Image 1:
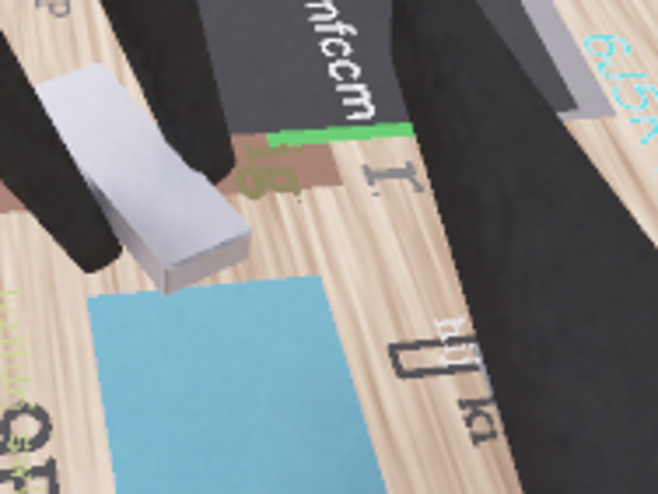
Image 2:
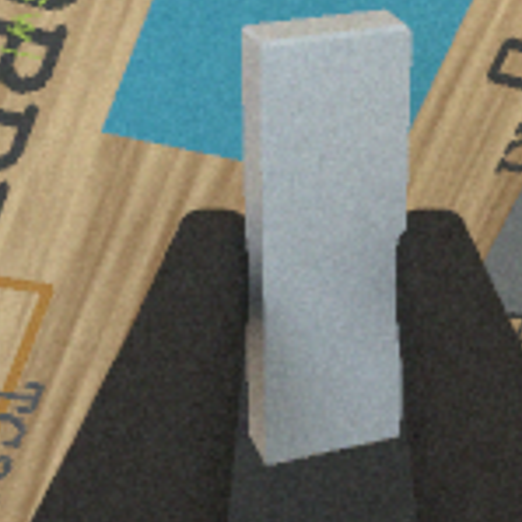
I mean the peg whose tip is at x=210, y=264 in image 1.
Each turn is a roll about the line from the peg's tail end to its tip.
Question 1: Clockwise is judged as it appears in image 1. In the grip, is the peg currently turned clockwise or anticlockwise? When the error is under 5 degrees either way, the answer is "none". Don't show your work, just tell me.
Clockwise
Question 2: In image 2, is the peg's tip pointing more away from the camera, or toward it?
Away
